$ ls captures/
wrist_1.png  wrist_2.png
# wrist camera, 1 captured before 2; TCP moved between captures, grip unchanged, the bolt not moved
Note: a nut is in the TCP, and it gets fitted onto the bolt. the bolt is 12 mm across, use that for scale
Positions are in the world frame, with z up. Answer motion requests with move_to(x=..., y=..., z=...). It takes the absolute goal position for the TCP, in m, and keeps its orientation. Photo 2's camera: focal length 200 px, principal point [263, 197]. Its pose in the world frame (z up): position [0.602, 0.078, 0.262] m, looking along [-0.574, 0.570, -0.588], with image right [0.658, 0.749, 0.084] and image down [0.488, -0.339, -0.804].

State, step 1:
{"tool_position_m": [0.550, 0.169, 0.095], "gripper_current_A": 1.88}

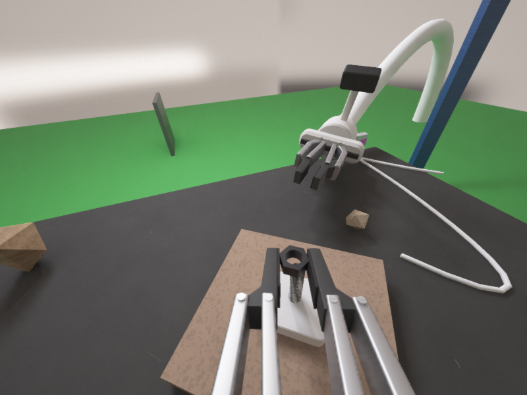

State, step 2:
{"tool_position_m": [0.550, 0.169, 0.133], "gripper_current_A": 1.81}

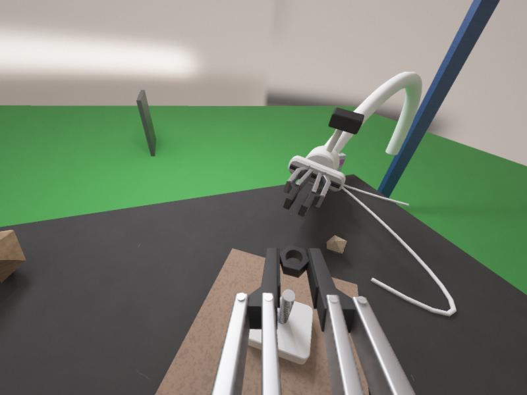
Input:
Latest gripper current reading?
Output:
1.81 A
